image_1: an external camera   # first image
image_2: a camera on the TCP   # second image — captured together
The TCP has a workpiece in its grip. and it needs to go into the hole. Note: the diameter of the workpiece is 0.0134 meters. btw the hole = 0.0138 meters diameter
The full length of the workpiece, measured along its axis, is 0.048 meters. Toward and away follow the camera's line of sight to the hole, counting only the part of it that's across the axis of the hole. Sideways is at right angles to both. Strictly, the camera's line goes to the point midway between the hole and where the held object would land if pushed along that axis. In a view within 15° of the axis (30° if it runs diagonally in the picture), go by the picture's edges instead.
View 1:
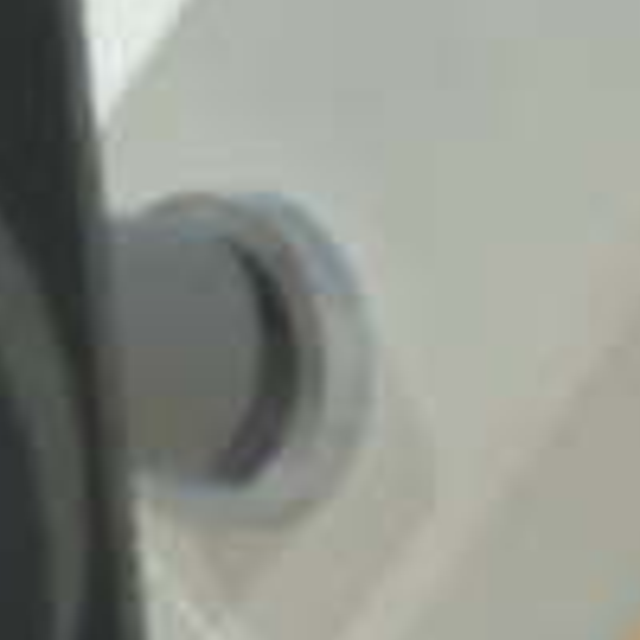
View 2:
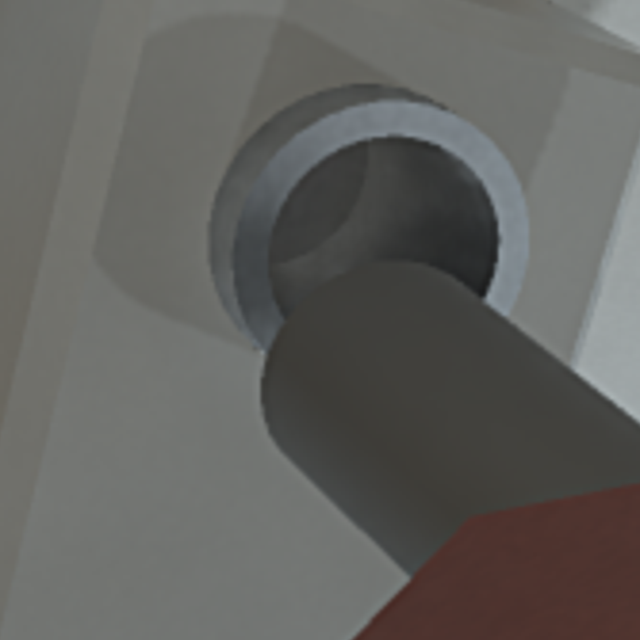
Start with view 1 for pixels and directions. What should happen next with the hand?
Swing the workpiece's back end 4 deg toward the bottom of the picture, pivoting on its tip. Move the workpiece 0.9 mm toward the bottom of the picture and 5.5 mm to the far side. Then guide it straight in.
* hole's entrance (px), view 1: [204, 362]
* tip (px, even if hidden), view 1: [183, 346]
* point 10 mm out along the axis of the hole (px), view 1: [63, 373]
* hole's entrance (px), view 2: [387, 254]
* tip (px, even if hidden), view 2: [370, 366]
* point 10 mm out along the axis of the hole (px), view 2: [469, 314]
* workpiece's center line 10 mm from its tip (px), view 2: [460, 444]
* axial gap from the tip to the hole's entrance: 6.8 mm
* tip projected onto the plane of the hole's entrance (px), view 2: [318, 323]
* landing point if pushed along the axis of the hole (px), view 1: [278, 339]
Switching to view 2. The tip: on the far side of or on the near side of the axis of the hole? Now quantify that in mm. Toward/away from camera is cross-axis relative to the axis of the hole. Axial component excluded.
0.6 mm to the near side
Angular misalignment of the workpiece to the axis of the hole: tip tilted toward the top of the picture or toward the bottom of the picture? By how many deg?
1 deg up
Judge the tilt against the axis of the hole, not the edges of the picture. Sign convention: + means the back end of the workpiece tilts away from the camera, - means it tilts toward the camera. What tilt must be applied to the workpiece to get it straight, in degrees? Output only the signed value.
-4
